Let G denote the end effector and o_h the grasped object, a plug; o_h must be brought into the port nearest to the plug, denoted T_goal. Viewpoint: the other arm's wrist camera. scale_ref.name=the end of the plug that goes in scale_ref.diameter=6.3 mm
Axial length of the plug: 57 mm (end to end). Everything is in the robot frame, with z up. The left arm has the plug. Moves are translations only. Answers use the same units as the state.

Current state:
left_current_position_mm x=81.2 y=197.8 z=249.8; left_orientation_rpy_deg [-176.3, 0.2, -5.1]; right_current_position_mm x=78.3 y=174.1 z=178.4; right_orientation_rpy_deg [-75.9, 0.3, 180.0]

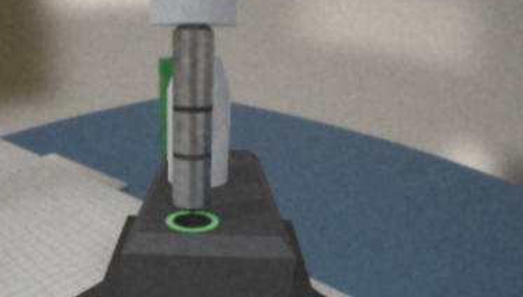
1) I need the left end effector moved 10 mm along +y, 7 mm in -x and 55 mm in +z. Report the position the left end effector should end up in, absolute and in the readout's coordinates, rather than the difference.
x=74.2 y=207.8 z=304.8
